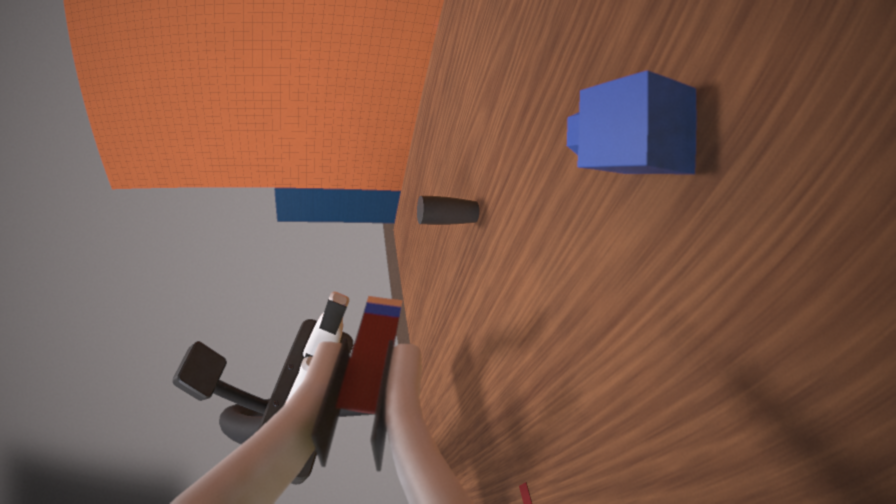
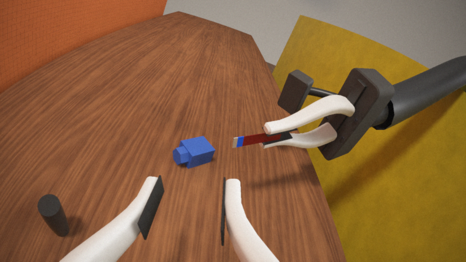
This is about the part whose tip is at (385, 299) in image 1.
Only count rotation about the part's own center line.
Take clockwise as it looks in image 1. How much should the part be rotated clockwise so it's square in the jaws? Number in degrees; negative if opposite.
-8
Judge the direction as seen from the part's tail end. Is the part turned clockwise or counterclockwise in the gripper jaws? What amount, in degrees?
8° clockwise
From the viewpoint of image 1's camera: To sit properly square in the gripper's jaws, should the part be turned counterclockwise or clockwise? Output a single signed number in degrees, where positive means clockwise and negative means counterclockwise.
-8
